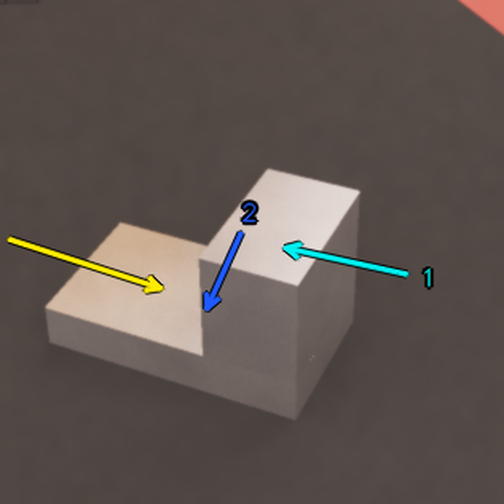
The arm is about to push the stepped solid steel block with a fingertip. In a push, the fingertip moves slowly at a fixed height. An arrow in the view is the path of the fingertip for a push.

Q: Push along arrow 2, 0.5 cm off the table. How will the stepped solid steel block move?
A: It slides, and turns counterclockwise by about 30° (seen from above).

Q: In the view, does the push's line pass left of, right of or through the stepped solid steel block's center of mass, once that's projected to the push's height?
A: Left of it

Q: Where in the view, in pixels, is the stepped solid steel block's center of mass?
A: (238, 295)

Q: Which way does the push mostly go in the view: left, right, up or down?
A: down

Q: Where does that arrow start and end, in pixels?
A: From (240, 233) to (207, 308)
